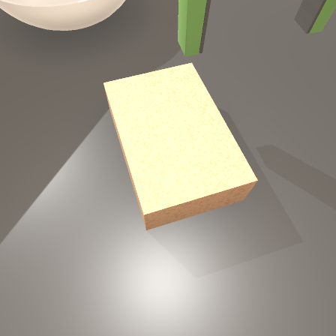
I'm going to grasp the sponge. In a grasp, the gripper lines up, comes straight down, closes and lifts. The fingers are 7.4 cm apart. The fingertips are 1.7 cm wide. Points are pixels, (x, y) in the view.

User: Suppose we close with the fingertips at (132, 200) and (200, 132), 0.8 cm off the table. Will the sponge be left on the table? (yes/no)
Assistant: yes
